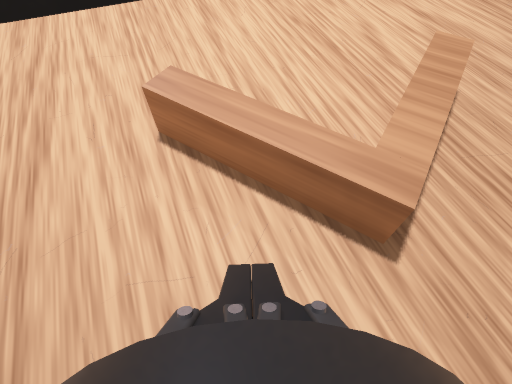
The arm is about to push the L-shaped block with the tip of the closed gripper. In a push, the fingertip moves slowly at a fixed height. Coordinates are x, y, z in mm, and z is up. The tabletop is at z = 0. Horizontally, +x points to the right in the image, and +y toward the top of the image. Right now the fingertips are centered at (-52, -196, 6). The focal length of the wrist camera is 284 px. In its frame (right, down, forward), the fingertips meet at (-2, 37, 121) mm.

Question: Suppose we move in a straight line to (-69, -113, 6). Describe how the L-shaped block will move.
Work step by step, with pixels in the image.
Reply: The push goes from (251, 278) to (224, 137).
In the image, it goes mostly up.
The center of mass is at (341, 128). Projected to the push's height, it's at (337, 141).
The push's line passes left of the center of mass.
Pushing up, left of the center of mass, turns it clockwise.
Answer: It slides, and turns clockwise by about 15° (seen from above).

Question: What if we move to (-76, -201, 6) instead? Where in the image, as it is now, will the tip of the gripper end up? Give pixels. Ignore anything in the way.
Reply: (193, 290)

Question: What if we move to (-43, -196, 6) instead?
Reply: (272, 278)

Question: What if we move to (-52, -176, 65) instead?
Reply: (250, 147)

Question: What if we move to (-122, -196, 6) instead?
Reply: (86, 278)
